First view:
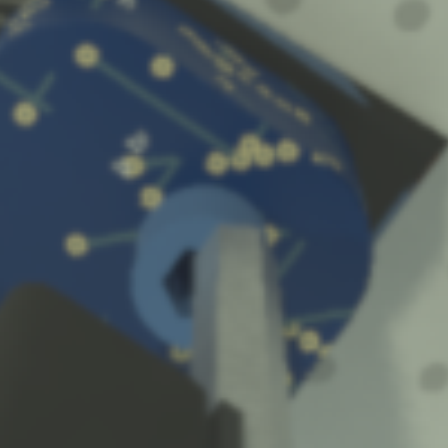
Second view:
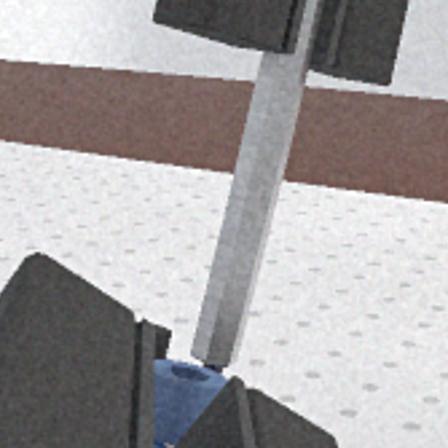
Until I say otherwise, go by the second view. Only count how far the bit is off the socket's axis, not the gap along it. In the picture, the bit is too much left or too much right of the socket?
Too much right
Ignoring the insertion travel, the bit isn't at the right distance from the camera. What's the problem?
It's too close to the camera.
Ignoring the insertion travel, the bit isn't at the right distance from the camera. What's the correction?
Move it farther from the camera.
